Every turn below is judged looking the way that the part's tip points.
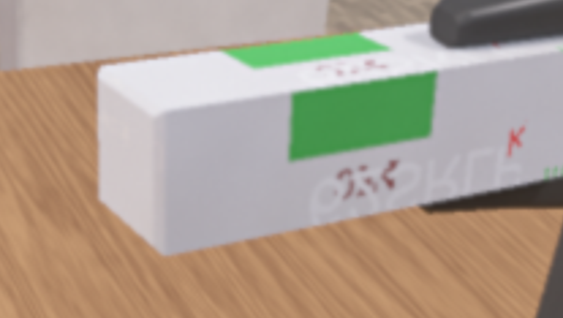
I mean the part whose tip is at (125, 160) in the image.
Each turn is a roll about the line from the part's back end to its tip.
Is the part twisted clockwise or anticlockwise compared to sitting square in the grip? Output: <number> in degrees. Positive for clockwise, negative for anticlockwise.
8
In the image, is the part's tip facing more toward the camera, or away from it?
toward
